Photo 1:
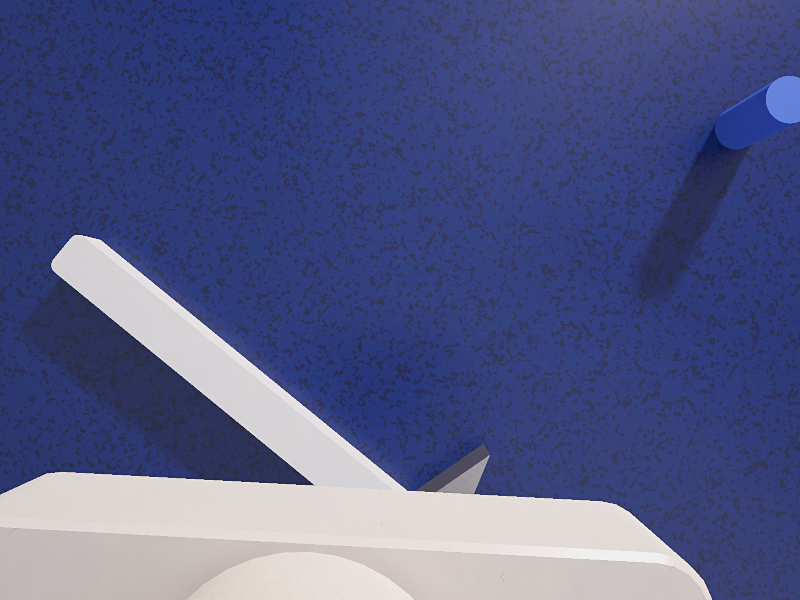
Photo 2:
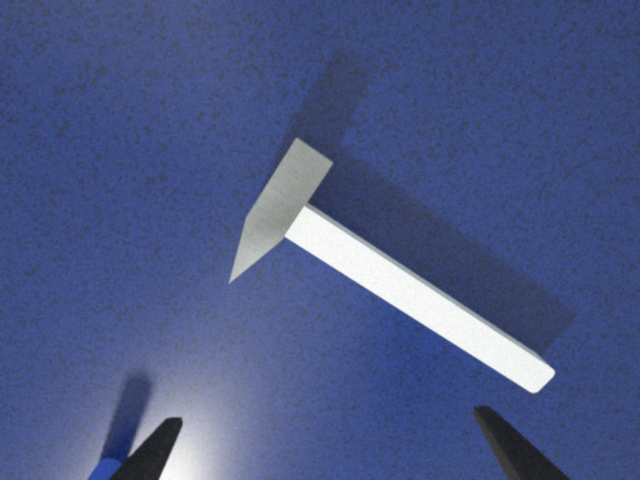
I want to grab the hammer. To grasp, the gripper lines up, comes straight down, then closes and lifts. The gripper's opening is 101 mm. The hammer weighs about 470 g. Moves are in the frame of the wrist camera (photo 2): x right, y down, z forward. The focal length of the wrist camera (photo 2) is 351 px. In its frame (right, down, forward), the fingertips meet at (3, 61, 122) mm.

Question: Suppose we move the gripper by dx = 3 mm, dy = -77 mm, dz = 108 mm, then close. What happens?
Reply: A finger hits the hammer on the way in.

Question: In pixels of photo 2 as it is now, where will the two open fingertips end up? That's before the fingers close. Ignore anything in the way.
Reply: (251, 218) and (405, 212)
